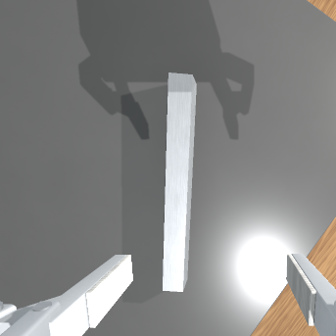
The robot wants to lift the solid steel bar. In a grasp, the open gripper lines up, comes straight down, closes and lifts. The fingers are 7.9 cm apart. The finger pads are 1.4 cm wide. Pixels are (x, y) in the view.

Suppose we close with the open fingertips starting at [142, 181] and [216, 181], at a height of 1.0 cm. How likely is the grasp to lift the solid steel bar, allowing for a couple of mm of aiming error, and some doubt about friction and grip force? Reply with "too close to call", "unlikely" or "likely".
likely
